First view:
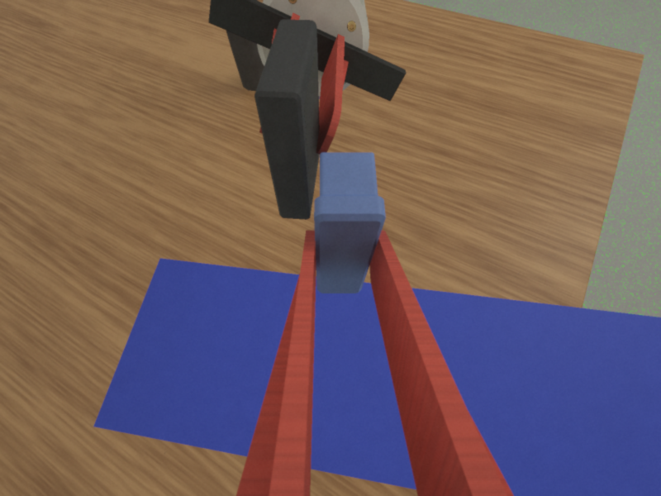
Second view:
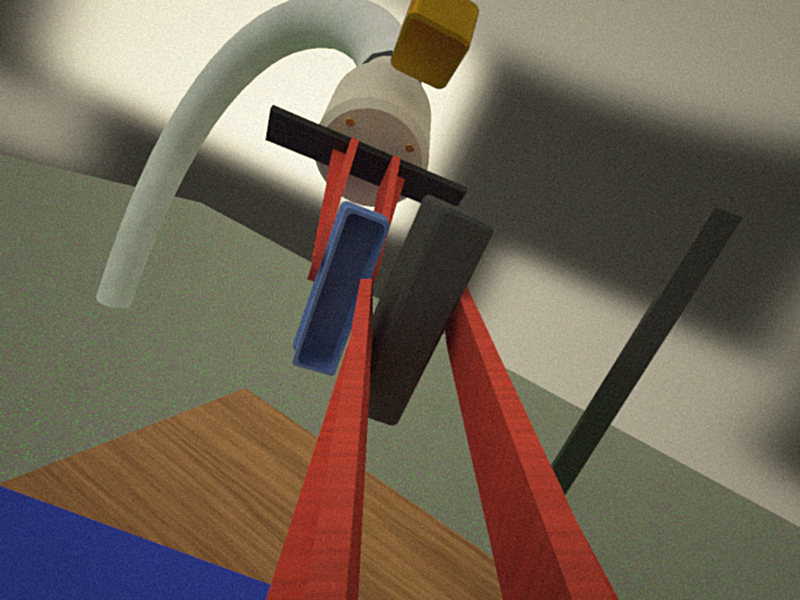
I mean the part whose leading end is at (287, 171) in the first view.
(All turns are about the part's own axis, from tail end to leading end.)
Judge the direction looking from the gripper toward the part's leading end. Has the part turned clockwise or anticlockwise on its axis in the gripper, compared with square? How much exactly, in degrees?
22° clockwise

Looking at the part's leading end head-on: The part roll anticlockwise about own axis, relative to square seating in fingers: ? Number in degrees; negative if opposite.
+22
